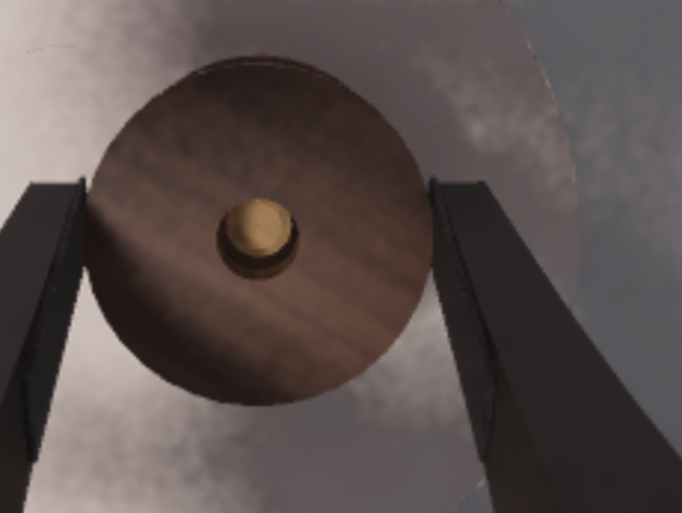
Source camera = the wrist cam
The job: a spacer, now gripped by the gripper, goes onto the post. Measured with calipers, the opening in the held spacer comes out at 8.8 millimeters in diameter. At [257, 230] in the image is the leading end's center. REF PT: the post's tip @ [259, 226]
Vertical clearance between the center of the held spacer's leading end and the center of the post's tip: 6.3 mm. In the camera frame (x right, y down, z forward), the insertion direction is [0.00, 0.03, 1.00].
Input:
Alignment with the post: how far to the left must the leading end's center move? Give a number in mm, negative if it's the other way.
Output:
0

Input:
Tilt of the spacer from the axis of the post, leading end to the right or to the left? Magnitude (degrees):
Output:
0°

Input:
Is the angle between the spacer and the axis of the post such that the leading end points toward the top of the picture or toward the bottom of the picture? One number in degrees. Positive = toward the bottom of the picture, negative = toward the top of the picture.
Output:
0

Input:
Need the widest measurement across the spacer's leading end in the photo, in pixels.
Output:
338 px

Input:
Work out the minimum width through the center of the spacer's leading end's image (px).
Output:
327 px

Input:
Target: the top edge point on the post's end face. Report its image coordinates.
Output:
[259, 204]

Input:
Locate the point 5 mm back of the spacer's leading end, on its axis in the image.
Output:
[257, 239]

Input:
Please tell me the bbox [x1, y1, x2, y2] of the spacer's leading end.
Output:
[89, 62, 426, 390]

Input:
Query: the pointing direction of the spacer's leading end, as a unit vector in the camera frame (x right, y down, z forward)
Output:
[0.00, 0.03, 1.00]

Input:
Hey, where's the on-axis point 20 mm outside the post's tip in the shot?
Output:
[259, 263]

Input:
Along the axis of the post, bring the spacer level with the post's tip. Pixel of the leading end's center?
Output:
[257, 220]
